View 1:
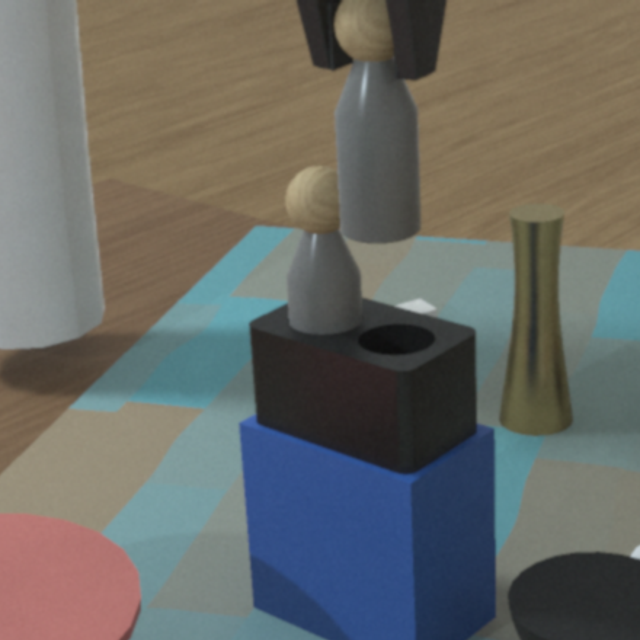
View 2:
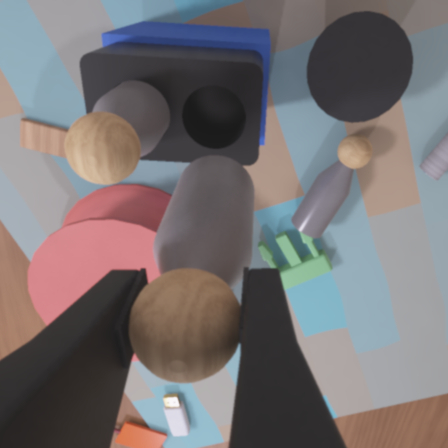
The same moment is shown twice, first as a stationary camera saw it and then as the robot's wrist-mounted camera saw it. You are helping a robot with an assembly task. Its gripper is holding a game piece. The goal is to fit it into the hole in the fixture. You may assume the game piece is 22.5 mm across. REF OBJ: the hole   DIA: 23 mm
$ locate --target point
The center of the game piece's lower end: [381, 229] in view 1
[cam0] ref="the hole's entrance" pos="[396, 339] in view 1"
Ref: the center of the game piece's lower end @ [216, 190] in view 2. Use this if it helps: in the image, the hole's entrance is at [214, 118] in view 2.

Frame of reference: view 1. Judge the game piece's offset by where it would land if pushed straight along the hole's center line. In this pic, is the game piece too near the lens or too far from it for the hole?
Too near

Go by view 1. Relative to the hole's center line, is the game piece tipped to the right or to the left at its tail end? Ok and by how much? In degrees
0°
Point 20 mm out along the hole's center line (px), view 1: [394, 276]
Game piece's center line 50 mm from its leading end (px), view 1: [374, 53]
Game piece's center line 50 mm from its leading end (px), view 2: [193, 297]
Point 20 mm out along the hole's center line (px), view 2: [207, 134]
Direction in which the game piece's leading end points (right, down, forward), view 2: [0.00, -0.50, 0.87]
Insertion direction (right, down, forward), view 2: [0.00, -0.49, 0.87]
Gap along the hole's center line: 38.6 mm
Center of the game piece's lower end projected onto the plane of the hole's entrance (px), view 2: [226, 148]
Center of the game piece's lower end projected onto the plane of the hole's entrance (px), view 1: [385, 355]

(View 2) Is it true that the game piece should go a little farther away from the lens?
No

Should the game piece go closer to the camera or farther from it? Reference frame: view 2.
Closer
